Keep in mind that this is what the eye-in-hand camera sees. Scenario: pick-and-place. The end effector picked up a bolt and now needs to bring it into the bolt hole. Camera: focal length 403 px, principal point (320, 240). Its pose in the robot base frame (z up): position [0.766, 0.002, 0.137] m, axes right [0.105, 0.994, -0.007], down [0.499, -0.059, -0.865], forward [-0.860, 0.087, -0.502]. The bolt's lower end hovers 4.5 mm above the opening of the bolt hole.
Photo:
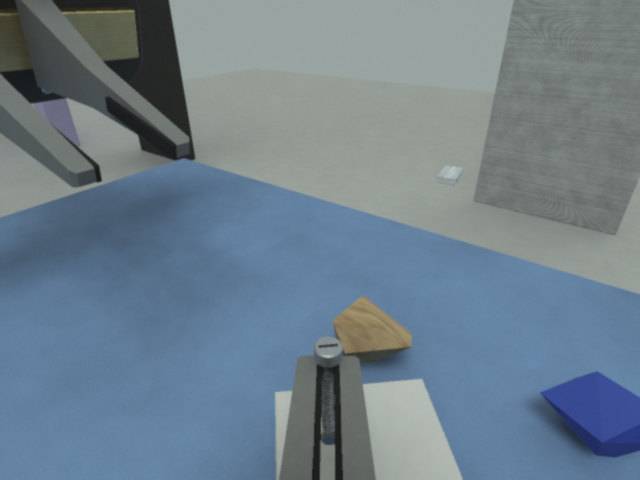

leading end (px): (328, 427)
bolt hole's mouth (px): (328, 436)
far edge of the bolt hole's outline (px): (329, 429)
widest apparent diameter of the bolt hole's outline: 16 px
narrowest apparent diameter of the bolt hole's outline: 15 px
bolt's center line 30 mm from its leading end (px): (328, 356)
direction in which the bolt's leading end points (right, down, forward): [0.01, 0.86, 0.50]
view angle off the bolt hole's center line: 34 degrees
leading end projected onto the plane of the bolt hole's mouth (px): (328, 436)
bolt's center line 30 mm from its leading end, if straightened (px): (328, 356)

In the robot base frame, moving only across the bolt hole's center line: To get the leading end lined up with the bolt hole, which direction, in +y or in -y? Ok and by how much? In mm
0 mm

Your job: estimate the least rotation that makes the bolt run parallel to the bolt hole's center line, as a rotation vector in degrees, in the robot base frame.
[0, 0, 0]

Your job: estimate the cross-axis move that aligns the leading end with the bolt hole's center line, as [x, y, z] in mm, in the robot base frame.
[0.1, 0.2, 0.0]

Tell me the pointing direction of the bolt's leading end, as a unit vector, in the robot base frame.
[0.00, 0.00, -1.00]
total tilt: 0 degrees
